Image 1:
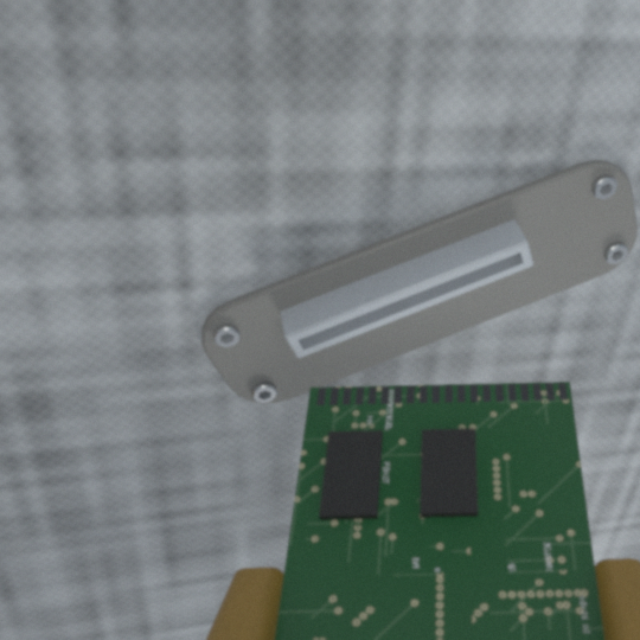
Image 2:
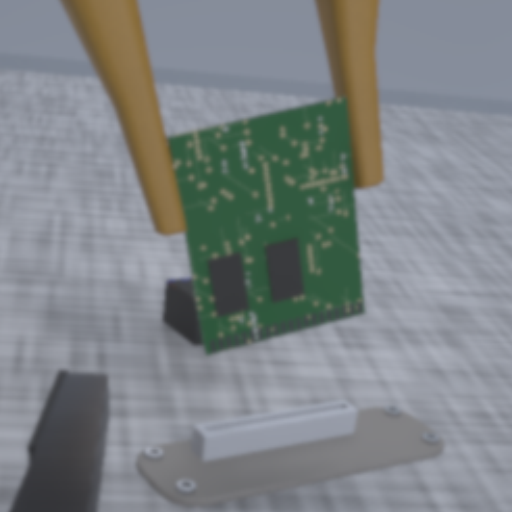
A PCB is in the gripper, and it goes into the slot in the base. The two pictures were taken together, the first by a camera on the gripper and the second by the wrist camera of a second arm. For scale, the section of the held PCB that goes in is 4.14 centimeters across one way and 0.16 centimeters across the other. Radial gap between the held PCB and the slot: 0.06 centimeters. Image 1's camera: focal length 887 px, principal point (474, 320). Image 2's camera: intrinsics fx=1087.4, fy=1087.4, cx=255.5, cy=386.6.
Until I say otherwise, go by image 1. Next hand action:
Tilt the PCB's tail end 15° to the right, pivoting on its leading end. Twist it 14° anticlockwise, as seen from its tail end. Move the PCB 1 mm further from the camera. Then slide it straight in.
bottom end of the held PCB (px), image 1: (440, 386)
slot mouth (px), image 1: (411, 301)
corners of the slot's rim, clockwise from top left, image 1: (297, 340), (520, 252), (523, 263), (303, 350)
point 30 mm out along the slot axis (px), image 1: (457, 423)
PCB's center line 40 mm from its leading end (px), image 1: (439, 623)
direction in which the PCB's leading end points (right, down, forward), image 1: [-0.02, -0.70, 0.71]
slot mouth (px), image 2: (278, 416)
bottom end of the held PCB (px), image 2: (286, 333)
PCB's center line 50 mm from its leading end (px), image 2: (260, 137)
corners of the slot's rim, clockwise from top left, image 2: (202, 426), (343, 403), (349, 407), (208, 431)
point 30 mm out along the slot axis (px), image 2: (293, 306)
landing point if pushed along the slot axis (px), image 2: (275, 415)
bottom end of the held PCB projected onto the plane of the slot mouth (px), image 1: (407, 298)
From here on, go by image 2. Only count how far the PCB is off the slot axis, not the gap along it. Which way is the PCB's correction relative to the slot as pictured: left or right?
Right
